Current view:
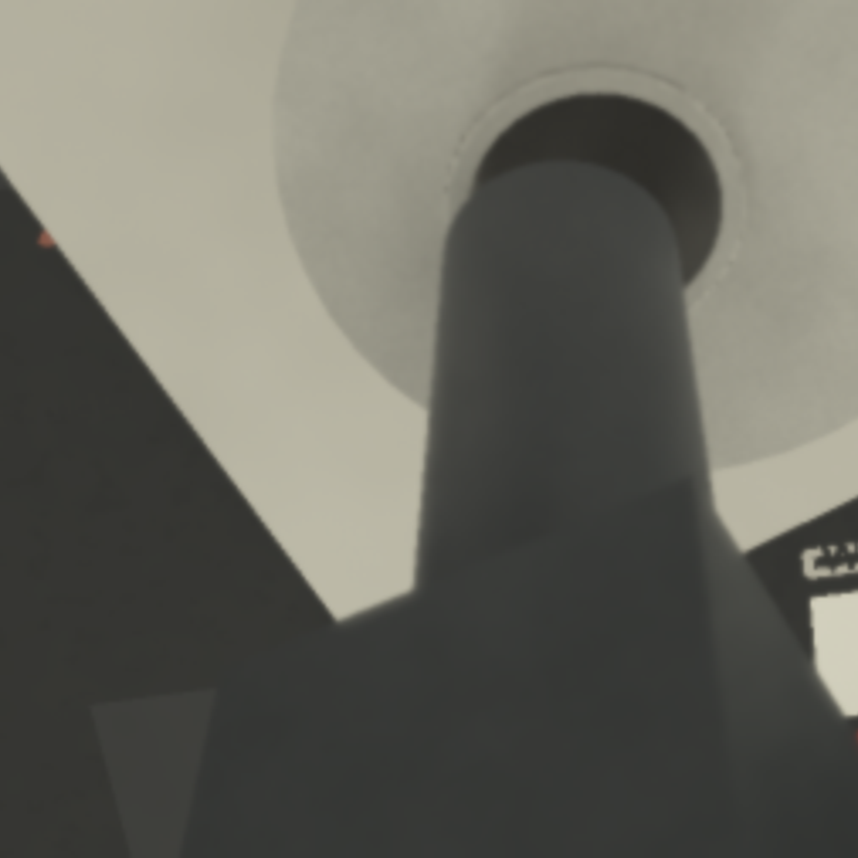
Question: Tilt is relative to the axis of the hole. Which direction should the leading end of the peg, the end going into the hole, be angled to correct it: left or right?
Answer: left
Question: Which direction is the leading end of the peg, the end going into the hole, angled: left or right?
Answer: right
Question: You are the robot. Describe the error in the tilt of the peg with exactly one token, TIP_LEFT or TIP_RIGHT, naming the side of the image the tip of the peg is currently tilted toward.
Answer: TIP_RIGHT
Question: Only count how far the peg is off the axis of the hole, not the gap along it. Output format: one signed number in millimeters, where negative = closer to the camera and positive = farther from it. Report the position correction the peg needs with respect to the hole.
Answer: -3.8
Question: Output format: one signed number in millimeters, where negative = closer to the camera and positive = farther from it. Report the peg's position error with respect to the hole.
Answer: 3.8
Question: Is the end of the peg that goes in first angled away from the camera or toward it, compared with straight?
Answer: toward
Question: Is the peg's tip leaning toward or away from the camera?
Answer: It's leaning toward the camera.
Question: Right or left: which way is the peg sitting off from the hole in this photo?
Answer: left
